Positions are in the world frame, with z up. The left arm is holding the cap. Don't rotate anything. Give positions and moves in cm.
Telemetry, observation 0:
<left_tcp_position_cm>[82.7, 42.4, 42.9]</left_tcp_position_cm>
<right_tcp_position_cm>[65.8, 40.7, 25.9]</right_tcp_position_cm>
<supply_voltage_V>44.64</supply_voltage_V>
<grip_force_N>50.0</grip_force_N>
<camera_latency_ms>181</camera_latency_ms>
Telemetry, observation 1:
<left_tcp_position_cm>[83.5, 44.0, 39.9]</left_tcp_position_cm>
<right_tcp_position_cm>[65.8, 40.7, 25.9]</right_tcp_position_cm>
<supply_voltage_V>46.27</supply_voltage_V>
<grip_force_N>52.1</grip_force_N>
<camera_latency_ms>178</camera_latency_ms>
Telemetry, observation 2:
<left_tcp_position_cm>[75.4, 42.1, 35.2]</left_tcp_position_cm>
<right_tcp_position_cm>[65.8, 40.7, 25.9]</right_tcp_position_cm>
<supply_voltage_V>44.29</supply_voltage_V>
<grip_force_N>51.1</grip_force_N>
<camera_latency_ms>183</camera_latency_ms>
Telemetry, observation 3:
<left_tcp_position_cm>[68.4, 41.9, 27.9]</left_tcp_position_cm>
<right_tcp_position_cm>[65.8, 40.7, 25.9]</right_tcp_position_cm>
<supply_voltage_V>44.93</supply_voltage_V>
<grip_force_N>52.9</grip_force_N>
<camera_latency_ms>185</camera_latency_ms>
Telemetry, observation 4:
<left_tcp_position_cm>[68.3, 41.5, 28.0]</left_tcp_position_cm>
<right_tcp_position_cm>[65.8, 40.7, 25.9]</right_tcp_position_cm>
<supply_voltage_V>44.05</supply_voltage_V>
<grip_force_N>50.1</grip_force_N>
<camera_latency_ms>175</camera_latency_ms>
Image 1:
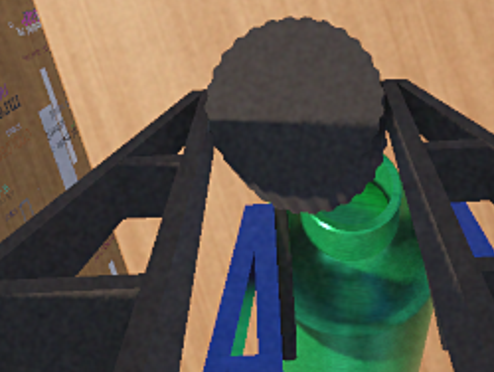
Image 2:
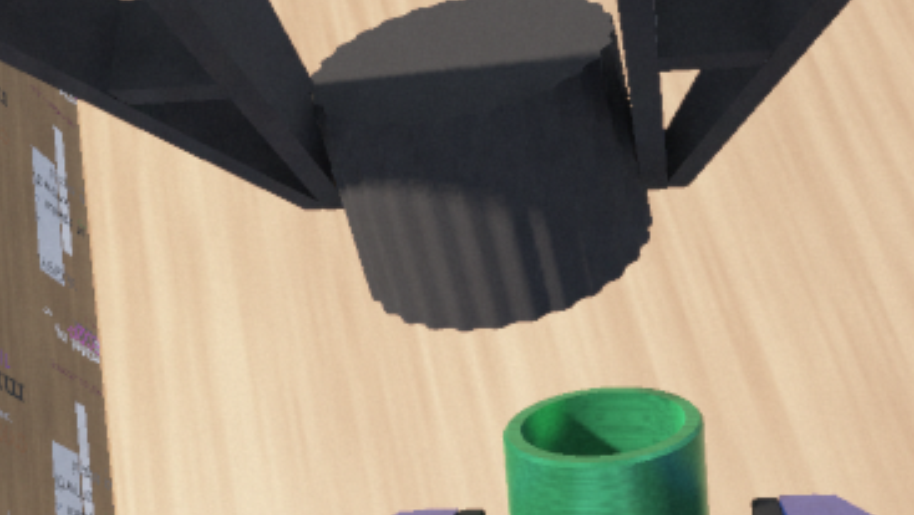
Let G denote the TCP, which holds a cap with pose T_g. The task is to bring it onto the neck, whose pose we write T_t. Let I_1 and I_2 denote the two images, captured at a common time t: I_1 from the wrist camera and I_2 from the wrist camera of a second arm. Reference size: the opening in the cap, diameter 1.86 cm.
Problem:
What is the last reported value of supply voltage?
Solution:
44.05 V

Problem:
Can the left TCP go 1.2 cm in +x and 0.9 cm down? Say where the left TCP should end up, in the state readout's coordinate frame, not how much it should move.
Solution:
[69.5, 41.5, 27.1]
